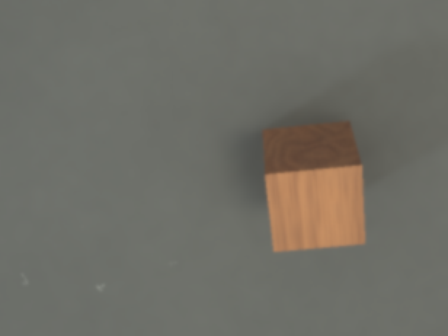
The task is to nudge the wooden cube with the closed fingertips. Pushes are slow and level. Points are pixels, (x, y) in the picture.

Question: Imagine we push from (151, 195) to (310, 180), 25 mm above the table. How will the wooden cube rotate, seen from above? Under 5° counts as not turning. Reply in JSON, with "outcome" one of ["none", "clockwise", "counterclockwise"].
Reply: {"outcome": "clockwise"}
